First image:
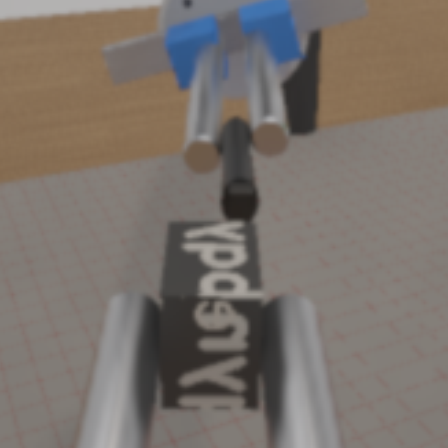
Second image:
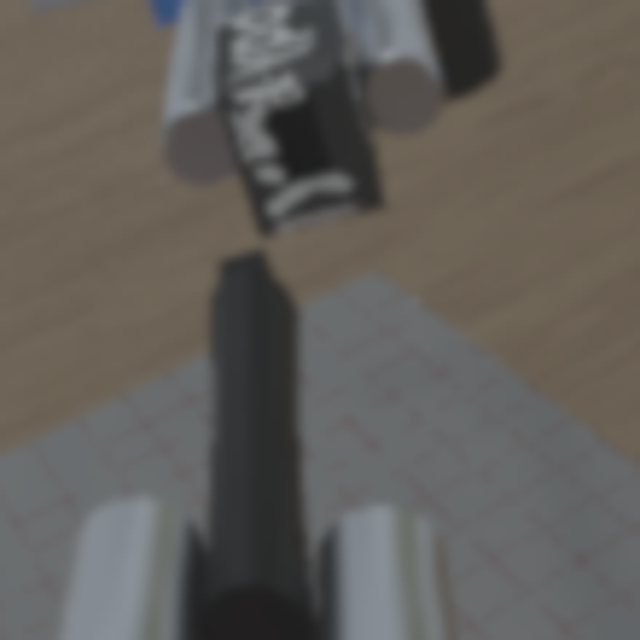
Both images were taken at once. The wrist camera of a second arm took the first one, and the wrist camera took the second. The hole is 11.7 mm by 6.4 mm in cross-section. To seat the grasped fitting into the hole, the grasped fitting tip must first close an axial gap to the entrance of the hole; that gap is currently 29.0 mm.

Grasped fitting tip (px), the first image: x=240, y=212
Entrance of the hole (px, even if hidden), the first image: x=210, y=258
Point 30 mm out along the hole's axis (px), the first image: x=211, y=192
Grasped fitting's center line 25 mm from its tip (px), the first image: x=238, y=173
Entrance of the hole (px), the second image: x=298, y=141
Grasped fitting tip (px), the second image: x=254, y=290
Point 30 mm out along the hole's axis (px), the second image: x=303, y=244
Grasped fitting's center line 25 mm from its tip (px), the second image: x=256, y=420
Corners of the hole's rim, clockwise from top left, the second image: x=264, y=109, x=310, y=97, x=332, y=174, x=287, y=185
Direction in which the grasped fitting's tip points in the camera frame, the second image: [-0.03, -0.36, 0.93]
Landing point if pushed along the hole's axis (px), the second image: x=256, y=186
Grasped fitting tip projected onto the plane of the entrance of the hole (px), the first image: x=244, y=278
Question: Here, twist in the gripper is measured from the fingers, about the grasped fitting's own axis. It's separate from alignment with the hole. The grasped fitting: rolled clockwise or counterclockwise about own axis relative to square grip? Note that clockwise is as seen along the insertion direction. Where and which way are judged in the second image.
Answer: Counterclockwise
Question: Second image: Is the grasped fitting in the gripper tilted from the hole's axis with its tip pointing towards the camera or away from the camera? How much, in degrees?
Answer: 4° towards
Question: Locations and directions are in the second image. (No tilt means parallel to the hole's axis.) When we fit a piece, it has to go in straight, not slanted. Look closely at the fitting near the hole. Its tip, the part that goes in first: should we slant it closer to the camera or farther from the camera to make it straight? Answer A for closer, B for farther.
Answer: B
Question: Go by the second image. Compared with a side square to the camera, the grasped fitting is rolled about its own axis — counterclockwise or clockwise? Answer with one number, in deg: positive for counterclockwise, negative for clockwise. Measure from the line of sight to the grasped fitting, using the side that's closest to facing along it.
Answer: +16
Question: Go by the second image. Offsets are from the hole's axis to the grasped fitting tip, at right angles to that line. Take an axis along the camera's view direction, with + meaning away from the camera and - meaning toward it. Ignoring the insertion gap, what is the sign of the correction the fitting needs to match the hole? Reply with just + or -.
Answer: -
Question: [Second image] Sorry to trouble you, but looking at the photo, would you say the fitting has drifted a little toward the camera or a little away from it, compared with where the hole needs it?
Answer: away
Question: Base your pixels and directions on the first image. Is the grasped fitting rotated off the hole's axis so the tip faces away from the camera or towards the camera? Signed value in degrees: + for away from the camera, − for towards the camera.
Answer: -4
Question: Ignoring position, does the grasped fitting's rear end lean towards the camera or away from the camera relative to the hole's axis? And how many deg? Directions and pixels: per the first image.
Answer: 4° away
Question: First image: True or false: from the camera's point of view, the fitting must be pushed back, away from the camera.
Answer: False
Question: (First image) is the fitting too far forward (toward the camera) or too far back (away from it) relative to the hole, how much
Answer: too far back, 5.1 mm
